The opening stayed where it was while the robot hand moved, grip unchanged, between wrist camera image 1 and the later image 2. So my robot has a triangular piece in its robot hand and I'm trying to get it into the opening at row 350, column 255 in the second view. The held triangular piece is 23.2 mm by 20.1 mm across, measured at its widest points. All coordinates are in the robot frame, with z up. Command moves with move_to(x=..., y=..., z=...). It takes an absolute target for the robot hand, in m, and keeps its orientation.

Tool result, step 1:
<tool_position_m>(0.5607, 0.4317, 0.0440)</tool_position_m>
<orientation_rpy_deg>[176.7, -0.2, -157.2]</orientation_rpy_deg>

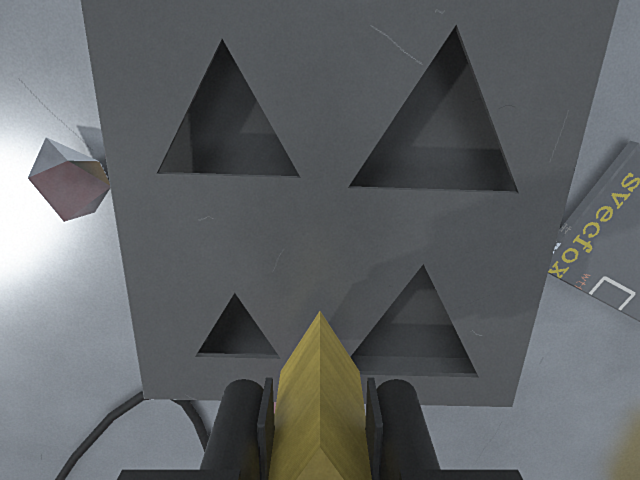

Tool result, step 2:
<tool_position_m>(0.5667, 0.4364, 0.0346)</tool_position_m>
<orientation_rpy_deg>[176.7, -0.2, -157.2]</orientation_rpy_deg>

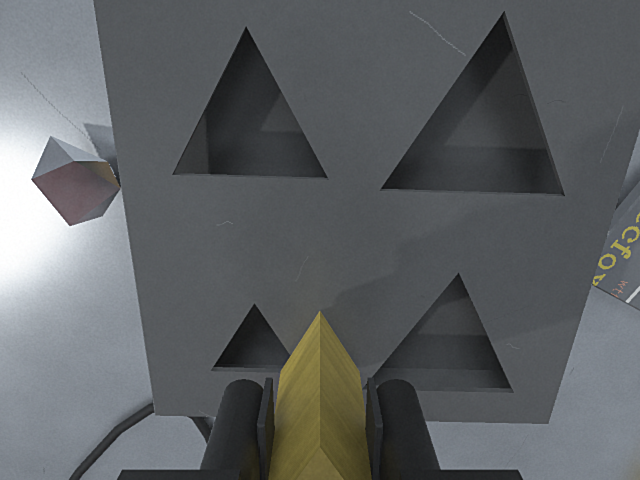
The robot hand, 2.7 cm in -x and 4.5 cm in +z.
move_to(x=0.5397, y=0.4364, z=0.0796)
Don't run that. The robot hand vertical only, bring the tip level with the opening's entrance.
move_to(x=0.5667, y=0.4364, z=0.0337)
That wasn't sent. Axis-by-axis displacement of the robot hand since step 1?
(0.0060, 0.0047, -0.0094)
